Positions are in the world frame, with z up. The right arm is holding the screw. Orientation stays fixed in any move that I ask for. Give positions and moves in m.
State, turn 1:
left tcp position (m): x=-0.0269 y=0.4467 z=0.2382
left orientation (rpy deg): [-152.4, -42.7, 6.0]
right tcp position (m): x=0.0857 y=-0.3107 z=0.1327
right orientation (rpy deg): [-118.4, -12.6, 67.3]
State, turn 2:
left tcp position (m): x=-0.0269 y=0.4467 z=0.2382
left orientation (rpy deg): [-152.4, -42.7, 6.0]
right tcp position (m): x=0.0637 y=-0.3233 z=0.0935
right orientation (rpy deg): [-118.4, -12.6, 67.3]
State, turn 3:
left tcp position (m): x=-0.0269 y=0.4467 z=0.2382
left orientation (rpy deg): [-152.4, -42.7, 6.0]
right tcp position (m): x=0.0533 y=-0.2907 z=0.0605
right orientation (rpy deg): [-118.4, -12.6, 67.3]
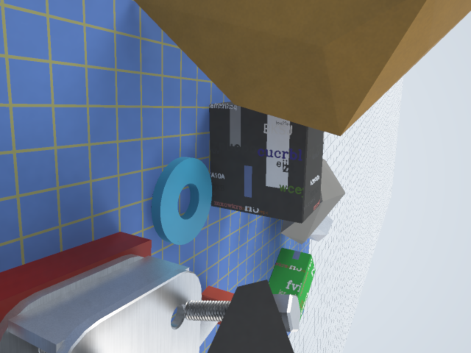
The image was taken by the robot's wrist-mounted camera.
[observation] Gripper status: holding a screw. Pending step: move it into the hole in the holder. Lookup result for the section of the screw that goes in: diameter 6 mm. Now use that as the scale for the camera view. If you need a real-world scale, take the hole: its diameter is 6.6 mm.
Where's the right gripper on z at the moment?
0.0605
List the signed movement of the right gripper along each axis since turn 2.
x=-0.0104 y=0.0326 z=-0.0330
